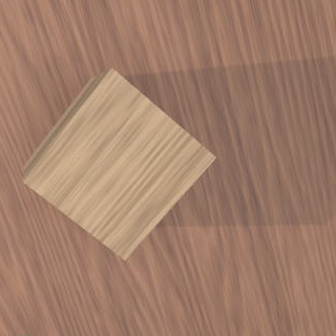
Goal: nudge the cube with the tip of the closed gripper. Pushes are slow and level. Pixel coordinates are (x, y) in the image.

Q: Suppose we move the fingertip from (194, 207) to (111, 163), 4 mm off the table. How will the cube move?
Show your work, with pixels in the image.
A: In the image, it goes mostly left.
The center of mass is at (106, 162). Projected to the push's height, it's at (98, 157).
The push's line passes through the center of mass.
Pushing left, through the center of mass, slides it with almost no turn.
Answer: It slides along with almost no turn.
